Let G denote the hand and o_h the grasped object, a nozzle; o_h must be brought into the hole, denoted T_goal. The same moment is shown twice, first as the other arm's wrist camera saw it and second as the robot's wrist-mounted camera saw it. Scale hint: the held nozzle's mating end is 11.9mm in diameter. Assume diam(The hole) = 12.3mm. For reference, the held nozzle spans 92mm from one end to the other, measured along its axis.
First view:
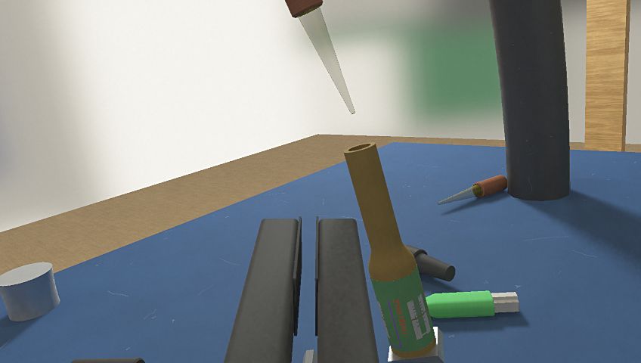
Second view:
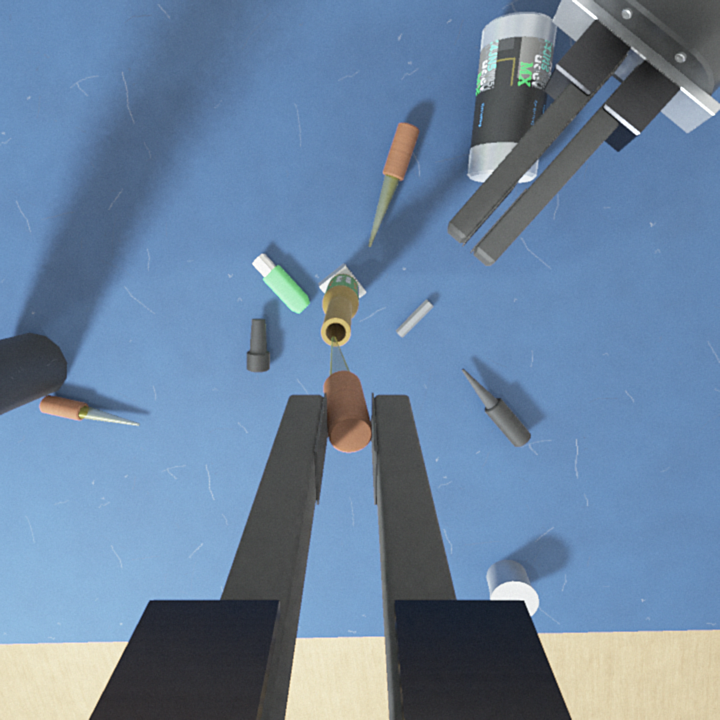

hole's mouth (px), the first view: (359, 147)
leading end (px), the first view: (353, 113)
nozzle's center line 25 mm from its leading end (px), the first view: (333, 68)
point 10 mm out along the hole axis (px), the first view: (354, 129)
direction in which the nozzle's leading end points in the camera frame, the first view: [0.42, 0.88, 0.22]
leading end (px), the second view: (333, 338)
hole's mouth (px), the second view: (335, 332)
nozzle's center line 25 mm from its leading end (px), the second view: (337, 357)
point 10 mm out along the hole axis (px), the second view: (334, 337)
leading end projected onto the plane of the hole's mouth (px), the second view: (335, 328)
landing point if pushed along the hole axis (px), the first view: (362, 147)
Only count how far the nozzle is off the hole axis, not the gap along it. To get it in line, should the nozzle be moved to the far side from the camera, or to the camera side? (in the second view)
To the far side from the camera, 2.2 mm.
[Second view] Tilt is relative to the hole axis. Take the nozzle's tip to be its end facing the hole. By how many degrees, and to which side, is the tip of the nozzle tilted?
8° to the left
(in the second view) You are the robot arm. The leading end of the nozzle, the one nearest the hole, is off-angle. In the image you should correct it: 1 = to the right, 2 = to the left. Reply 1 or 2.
1
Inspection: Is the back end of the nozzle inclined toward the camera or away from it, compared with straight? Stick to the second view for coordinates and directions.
The back end is inclined 3° away from the camera.
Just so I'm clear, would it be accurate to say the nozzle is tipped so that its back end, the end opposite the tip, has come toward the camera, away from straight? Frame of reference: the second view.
No
